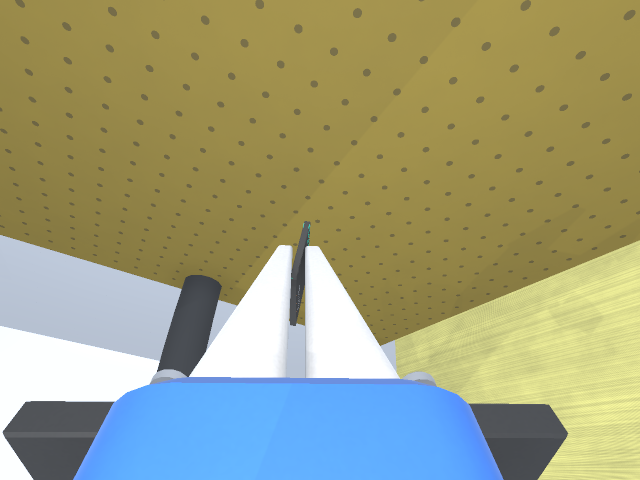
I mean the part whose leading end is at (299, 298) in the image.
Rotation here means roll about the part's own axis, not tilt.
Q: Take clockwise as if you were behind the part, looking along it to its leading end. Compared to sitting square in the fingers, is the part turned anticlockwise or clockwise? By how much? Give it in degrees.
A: clockwise, 10 deg
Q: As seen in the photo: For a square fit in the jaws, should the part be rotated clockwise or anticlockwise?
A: anticlockwise
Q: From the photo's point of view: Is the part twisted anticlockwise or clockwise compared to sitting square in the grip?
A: clockwise
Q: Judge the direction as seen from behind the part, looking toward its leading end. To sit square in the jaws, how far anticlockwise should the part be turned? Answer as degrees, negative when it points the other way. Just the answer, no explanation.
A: 10
